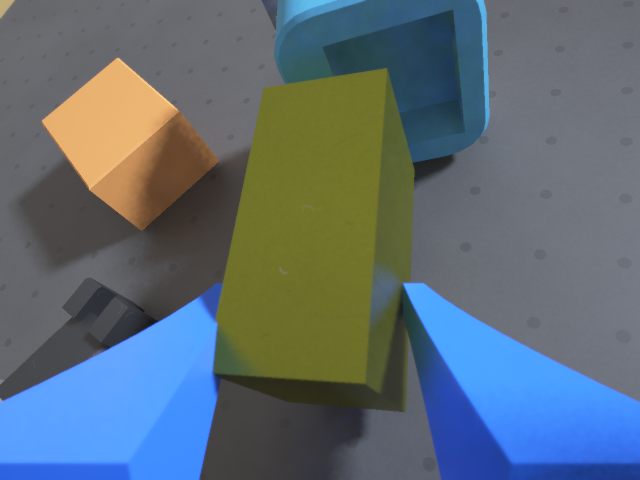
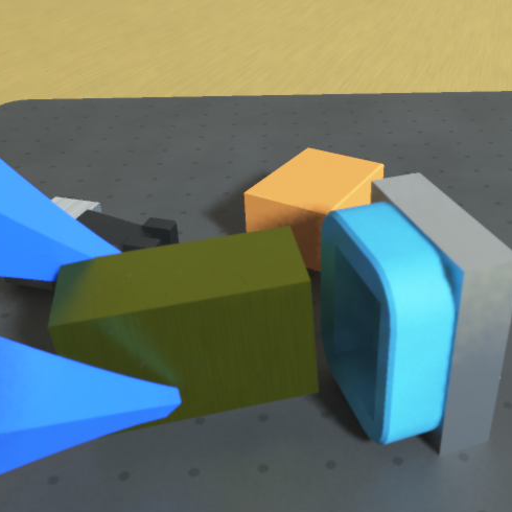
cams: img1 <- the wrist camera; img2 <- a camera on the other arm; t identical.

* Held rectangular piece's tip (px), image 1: (346, 133)
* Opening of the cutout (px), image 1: (400, 93)
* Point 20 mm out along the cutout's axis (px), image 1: (409, 164)
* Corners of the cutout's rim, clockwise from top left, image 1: (322, 46), (453, 9), (465, 132), (363, 154)
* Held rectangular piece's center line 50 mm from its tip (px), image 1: (321, 362)
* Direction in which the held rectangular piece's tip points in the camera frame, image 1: [0.11, -0.91, 0.41]
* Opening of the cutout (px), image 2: (354, 332)
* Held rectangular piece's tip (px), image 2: (304, 308)
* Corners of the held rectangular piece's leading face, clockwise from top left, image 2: (290, 225), (310, 280), (318, 392), (299, 329)
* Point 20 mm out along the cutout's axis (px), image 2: (273, 351)
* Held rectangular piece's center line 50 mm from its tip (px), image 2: (97, 345)
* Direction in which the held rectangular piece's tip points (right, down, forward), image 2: [0.97, -0.16, 0.17]
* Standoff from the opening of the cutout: 8.2 mm
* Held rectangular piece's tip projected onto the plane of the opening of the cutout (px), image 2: (334, 301)
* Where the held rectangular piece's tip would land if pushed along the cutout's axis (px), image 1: (345, 106)
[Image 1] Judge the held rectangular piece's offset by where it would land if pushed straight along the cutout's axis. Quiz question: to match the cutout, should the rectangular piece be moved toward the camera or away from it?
Toward it
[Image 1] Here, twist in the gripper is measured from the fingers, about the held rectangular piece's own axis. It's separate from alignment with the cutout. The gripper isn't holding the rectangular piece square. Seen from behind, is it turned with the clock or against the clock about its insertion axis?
It's turned against the clock.
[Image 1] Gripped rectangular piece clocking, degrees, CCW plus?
+19°
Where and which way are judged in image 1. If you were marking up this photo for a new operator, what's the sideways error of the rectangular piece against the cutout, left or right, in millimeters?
Left, 12.6 mm
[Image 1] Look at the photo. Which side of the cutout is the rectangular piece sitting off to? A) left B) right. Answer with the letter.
A
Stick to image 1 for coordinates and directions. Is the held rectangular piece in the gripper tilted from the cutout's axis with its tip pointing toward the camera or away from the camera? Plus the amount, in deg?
Toward, 5°
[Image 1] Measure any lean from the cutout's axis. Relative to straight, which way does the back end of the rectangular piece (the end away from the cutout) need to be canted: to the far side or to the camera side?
Camera side
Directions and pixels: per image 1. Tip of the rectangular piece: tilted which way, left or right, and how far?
7° to the right
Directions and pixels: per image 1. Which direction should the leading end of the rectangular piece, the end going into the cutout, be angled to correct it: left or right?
left
